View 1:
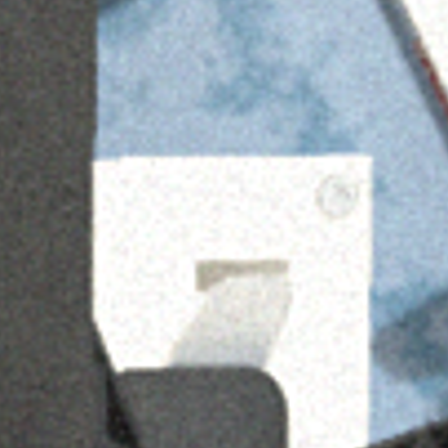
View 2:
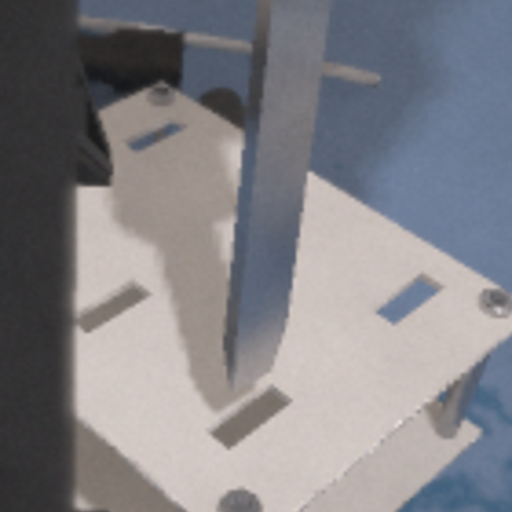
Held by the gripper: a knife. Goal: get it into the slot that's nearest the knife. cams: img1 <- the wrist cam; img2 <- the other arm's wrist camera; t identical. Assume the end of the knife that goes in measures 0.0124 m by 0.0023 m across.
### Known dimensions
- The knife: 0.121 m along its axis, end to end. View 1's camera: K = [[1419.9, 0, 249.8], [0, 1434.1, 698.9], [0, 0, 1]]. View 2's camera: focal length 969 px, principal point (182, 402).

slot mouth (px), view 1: (243, 276)
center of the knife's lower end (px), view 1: (258, 280)
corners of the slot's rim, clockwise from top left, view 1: (195, 259), (291, 258), (291, 293), (195, 294)
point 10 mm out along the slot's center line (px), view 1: (249, 280)
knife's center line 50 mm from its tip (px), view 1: (207, 394)
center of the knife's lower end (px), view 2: (250, 380)
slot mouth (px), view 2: (250, 415)
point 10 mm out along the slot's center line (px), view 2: (256, 373)
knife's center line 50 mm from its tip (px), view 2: (291, 37)
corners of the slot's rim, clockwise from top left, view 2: (204, 430), (270, 382), (293, 400), (228, 449)
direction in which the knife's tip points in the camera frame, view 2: [-0.07, 0.85, 0.52]
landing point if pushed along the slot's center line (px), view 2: (244, 420)
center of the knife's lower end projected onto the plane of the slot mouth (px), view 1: (252, 276)
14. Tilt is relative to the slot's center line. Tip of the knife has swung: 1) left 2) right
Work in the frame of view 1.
2
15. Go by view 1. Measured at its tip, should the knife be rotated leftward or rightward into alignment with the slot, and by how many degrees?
Leftward, 13°
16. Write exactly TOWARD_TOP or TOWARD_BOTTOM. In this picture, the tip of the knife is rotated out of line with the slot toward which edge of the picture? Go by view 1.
TOWARD_TOP
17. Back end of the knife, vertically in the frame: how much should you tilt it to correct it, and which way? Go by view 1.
12°, up
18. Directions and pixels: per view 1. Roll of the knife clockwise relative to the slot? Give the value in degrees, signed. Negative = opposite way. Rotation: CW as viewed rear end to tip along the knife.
-3
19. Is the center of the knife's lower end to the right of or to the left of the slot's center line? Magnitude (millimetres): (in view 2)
left, 1 mm
